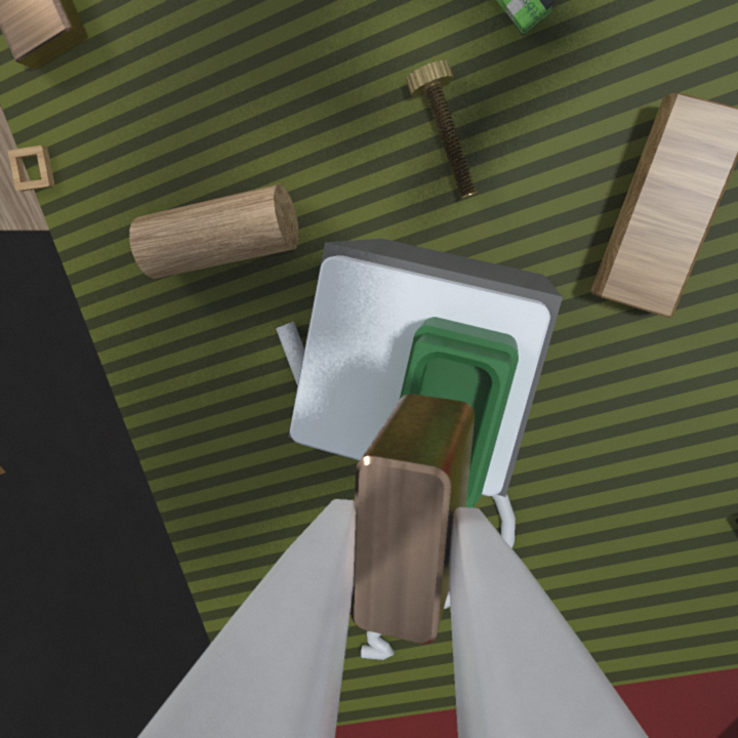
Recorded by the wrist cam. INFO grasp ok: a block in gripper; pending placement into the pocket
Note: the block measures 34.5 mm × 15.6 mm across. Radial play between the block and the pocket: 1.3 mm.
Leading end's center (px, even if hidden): (431, 472)

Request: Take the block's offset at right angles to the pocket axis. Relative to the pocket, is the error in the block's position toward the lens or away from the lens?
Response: Toward the lens

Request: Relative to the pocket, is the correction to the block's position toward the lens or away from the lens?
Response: Away from the lens
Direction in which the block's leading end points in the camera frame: [0.28, -0.32, 0.91]
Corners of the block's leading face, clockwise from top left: (403, 395), (471, 404), (457, 546), (394, 534)

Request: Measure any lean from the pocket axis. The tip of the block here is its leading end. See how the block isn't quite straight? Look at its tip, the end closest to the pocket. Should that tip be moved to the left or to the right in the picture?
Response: Left

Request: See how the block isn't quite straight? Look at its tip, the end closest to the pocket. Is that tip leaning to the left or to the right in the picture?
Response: Right

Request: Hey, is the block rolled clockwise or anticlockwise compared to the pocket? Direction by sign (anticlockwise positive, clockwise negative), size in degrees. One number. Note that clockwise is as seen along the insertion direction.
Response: 8

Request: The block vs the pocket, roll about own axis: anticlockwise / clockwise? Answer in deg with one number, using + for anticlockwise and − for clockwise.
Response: 8
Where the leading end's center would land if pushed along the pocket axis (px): (446, 423)

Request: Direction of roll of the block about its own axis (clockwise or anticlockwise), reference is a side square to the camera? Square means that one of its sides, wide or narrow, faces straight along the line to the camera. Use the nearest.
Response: Anticlockwise
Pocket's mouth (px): (443, 431)
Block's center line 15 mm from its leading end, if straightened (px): (422, 502)

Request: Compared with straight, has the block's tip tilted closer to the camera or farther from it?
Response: Closer to the camera.

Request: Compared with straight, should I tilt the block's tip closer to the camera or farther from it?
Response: Farther from the camera.
